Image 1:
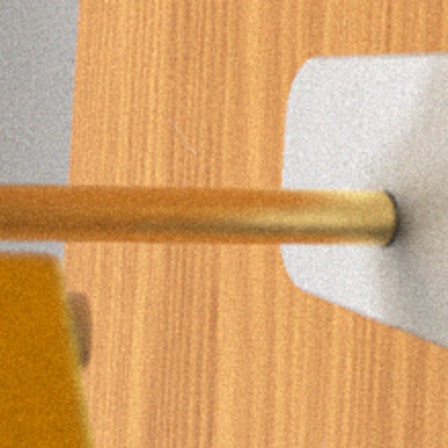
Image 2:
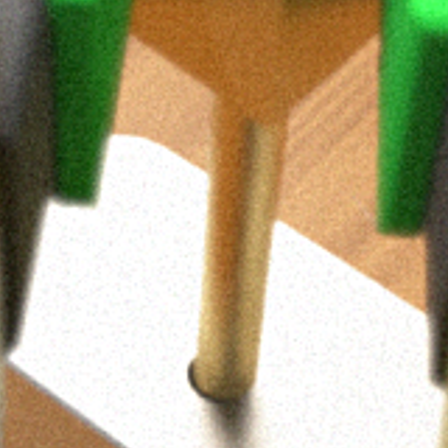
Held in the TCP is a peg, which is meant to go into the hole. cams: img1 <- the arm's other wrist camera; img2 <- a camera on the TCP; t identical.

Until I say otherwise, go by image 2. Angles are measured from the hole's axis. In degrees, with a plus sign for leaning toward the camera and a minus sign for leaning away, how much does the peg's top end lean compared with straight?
+3.2°
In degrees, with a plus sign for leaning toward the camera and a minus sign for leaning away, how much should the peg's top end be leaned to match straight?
-3.2°
